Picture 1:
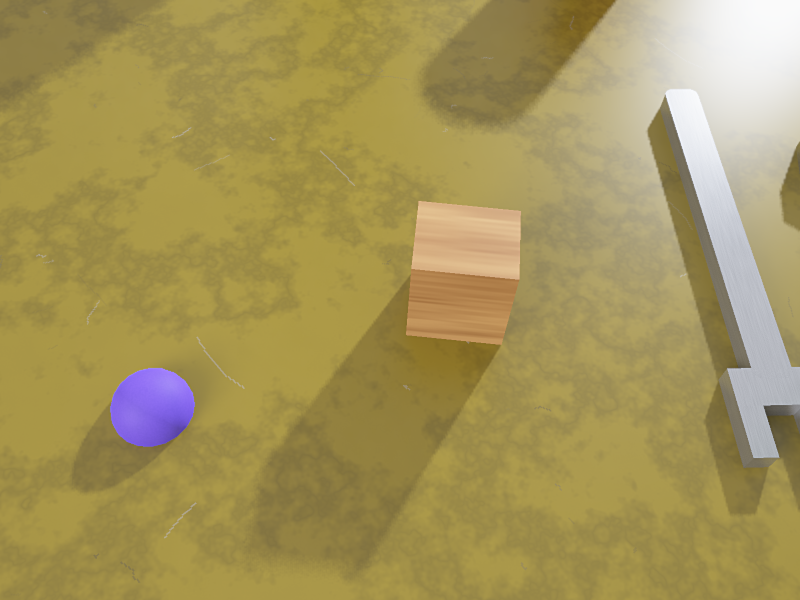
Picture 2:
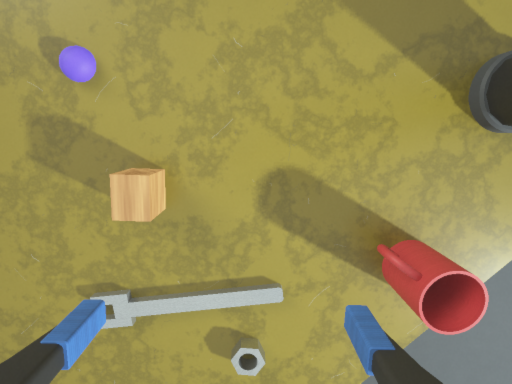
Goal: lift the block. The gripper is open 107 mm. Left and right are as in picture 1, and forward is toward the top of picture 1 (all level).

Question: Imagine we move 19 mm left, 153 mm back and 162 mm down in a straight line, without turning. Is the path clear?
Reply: Yes.
